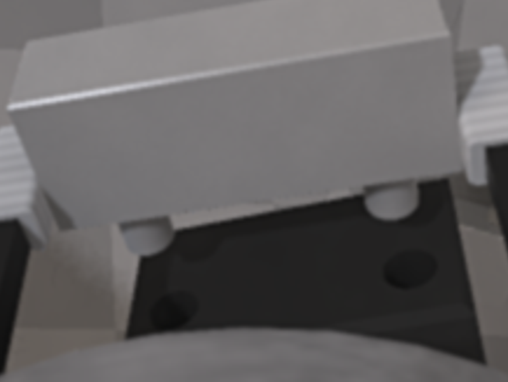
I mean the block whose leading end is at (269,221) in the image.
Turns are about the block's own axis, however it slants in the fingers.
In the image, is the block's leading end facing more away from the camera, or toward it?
away
